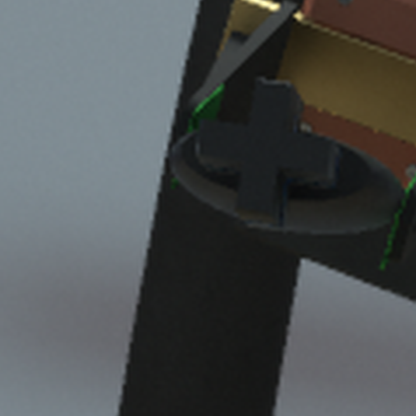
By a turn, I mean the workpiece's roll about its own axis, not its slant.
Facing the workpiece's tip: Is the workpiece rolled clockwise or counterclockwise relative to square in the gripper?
Counterclockwise

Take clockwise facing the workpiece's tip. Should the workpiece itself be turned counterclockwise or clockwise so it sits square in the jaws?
Clockwise

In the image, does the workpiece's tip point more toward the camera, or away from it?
Toward

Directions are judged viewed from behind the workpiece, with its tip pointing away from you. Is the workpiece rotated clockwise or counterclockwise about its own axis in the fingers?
Clockwise

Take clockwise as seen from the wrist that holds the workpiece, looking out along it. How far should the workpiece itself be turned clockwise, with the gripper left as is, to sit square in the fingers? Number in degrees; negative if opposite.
-13
